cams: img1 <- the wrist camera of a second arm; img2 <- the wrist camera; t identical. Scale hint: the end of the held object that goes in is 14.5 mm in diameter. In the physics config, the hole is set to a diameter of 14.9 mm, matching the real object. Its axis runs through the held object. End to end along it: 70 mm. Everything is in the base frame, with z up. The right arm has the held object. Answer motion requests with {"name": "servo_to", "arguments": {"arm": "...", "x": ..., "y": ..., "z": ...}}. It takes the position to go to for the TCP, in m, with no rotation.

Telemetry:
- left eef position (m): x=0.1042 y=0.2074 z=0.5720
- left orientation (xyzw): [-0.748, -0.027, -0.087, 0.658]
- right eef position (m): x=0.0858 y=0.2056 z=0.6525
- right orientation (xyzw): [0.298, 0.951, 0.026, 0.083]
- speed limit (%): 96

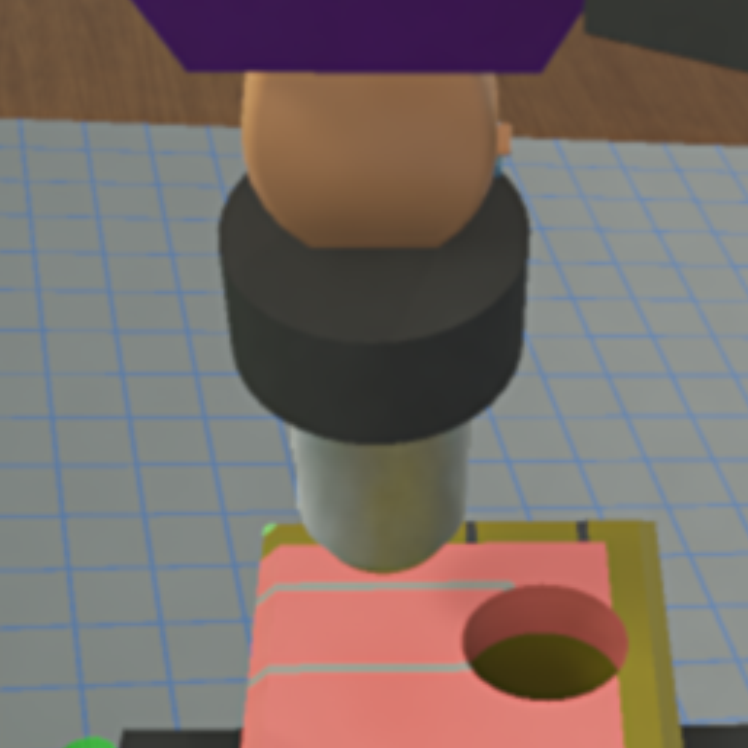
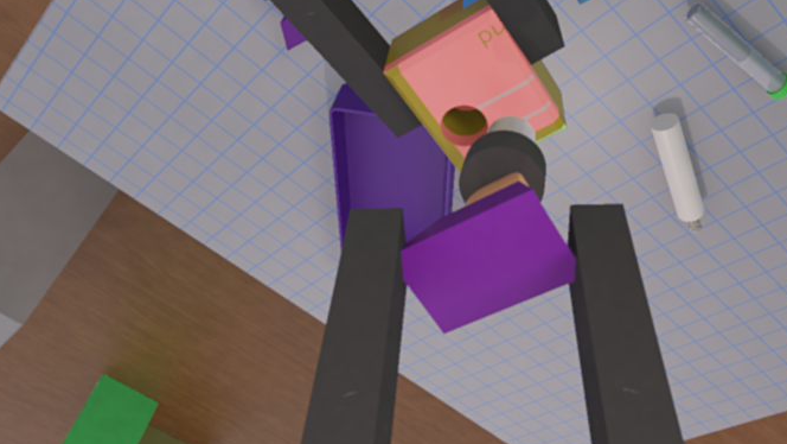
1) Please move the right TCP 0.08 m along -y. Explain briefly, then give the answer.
Now at x=0.0858 y=0.2056 z=0.6525
Move by x=0.0000 y=-0.0800 z=0.0000
x: 0.0858 + 0.0000 = 0.0858
y: 0.2056 - 0.0800 = 0.1256
z: 0.6525 + 0.0000 = 0.6525
Answer: {"name": "servo_to", "arguments": {"arm": "right", "x": 0.0858, "y": 0.1256, "z": 0.6525}}
